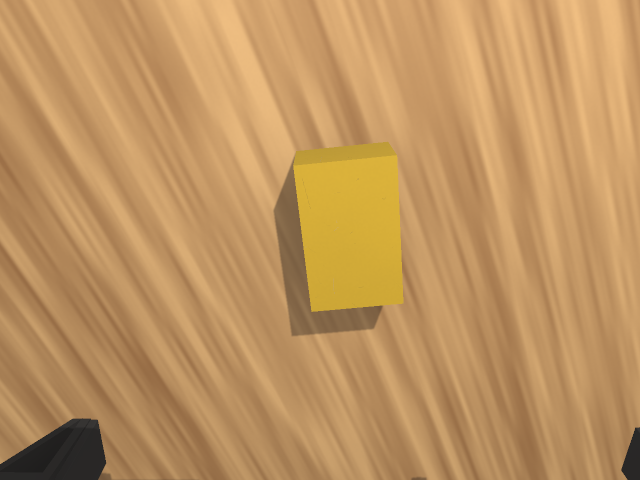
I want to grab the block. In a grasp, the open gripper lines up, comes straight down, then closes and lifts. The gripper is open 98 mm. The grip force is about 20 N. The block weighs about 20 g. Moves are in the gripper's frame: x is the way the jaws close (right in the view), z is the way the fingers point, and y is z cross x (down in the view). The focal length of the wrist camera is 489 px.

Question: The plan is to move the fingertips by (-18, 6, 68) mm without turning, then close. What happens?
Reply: It slips out as the fingers close.

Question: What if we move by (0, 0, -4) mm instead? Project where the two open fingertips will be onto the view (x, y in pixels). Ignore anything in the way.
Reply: (94, 457) and (639, 465)

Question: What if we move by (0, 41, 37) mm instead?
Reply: (176, 454) and (516, 459)

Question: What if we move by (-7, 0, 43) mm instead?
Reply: (141, 317) and (506, 323)

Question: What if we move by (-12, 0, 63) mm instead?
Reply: (148, 283) and (468, 288)
